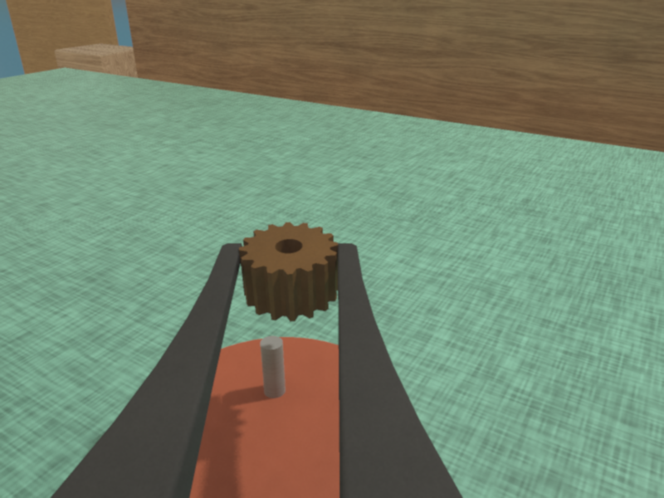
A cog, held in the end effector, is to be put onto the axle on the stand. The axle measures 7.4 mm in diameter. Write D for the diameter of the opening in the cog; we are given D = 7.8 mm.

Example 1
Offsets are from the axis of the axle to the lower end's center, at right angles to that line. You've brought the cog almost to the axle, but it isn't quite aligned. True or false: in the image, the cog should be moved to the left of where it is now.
True
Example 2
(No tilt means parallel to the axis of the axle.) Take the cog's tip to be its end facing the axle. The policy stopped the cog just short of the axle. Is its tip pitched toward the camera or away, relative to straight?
Its tip is pitched away from the camera.
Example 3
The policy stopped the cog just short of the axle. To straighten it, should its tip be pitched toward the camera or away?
Its tip should be pitched toward the camera.
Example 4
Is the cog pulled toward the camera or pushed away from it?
pulled
